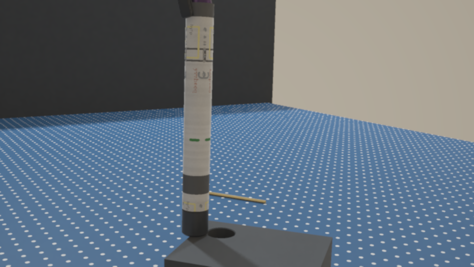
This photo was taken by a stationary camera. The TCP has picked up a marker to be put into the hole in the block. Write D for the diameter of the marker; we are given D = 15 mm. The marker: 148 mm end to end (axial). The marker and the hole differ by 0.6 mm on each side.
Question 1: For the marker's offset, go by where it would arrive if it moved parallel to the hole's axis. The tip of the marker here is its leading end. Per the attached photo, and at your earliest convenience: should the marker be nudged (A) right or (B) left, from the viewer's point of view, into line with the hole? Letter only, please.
A
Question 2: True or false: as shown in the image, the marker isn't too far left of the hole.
False
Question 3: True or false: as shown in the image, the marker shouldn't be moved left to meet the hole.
True
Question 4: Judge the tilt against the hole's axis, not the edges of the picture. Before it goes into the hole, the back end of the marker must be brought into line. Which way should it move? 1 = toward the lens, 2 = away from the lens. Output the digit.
1
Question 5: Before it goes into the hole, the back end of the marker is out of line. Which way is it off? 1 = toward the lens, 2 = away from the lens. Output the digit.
2
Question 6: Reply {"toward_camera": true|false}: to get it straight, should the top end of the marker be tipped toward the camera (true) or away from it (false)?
{"toward_camera": true}
